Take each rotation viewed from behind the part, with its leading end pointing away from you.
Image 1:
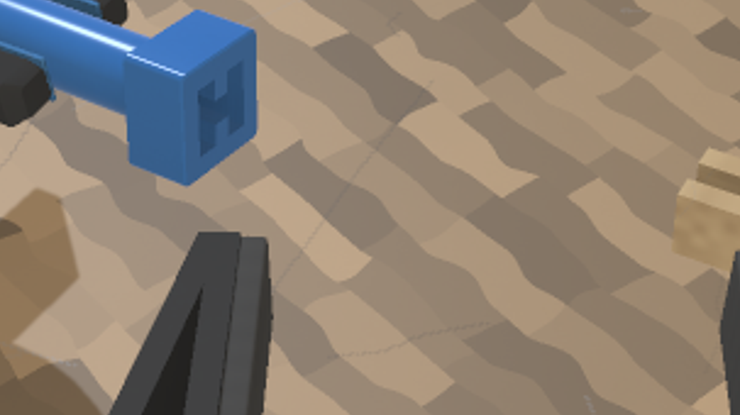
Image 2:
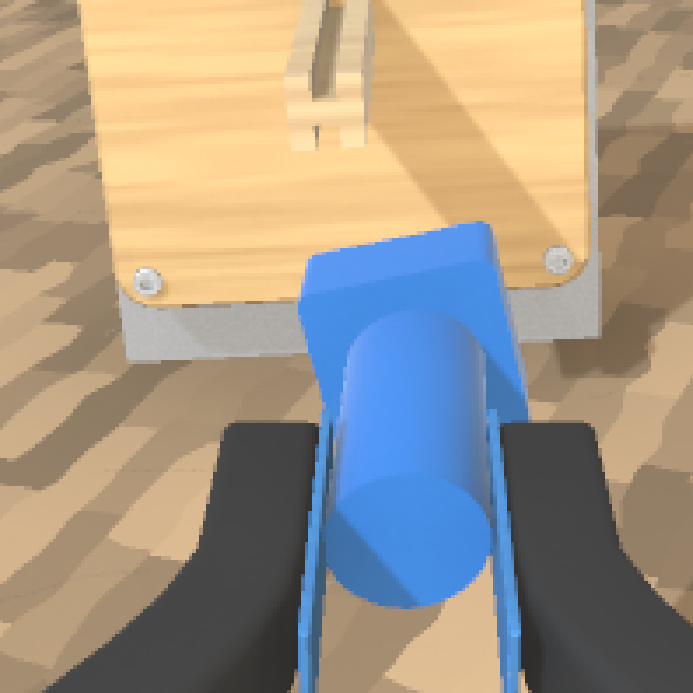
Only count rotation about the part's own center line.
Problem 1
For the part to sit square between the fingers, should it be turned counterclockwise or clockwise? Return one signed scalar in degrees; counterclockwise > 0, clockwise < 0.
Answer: -13

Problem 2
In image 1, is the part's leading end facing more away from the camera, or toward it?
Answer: toward
